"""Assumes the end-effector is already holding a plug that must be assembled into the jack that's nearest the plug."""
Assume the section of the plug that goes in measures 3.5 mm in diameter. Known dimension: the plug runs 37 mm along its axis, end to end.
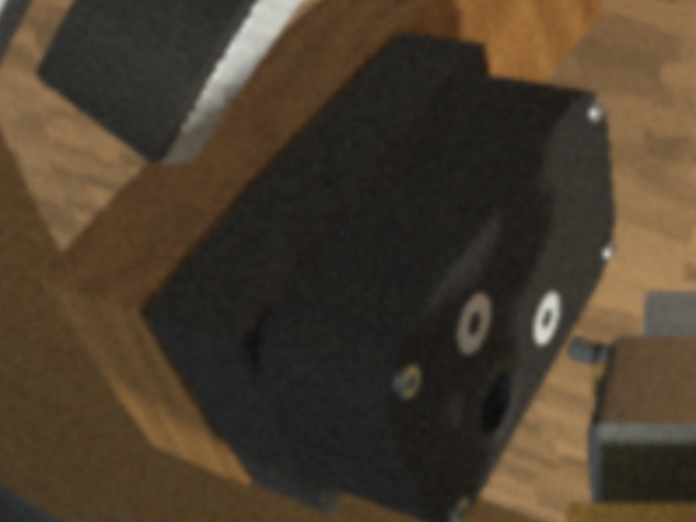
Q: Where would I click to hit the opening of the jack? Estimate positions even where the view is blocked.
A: (474, 323)
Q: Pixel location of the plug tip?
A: (570, 346)
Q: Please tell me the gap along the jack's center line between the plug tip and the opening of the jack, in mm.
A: 14.8 mm
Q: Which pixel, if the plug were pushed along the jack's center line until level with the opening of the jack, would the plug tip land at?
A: (480, 322)
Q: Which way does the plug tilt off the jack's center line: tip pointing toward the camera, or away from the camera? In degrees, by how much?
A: Hard to tell from this view: probably between 14° toward and 25° away. A closer look or another angle would help.
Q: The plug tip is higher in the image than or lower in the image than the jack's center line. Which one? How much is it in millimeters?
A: higher, 0.4 mm
